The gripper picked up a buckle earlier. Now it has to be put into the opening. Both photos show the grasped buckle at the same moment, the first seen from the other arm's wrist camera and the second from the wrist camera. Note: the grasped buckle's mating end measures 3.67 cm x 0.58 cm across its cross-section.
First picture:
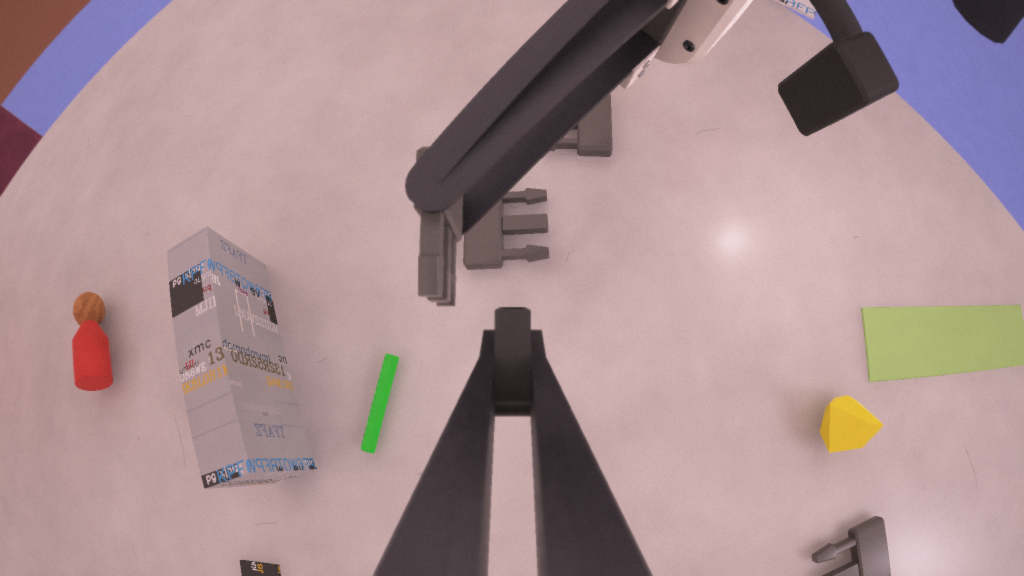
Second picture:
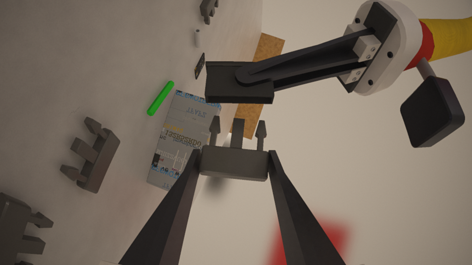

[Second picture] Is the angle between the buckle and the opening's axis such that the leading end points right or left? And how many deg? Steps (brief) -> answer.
Leading end at [239, 120]
30 mm back along its center line: [234, 163]
If it were straight, that would be at [238, 163]
The difference has a component of 4.8 px left
At about 1.67 px/mm, that's 4.8 / 1.67 = 2.9 mm
Its tail end leans asin(2.9 / 30) = 6° that way, so its leading end points right
=> Right, 6°

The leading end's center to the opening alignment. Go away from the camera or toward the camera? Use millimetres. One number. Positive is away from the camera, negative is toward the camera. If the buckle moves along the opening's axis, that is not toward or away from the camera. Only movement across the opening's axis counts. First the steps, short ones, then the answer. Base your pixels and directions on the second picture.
The second picture: leading end at [239, 120], opening at [239, 99]
The first picture: leading end at [438, 301], opening at [512, 307]
Let g be the gap along the axis, d the offset away from the second picture's camera, and s the offset to the right in the second picture
s ≈ 0.0 mm
In the second picture it looks 13.3 mm out along the axis: 0.82 g + 0.57 d = 13.3
In the first picture it looks -20.8 mm across the axis (right is positive): -1.0 d + 0.02 s = -20.8
Solving: g = 1.8 mm, d = 20.8 mm
=> -20.8
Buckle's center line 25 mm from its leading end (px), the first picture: [440, 215]
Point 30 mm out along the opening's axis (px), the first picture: [512, 202]
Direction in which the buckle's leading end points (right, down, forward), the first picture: [0.00, 0.99, -0.12]
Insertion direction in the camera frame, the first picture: [0.00, 1.00, -0.02]
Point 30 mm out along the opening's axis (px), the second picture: [239, 147]
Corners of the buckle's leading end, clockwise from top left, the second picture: [213, 115], [264, 120], [263, 124], [214, 119]
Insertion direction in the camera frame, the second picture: [0.01, -0.90, 0.44]
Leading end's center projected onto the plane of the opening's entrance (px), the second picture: [239, 117]
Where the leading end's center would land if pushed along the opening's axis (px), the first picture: [438, 307]
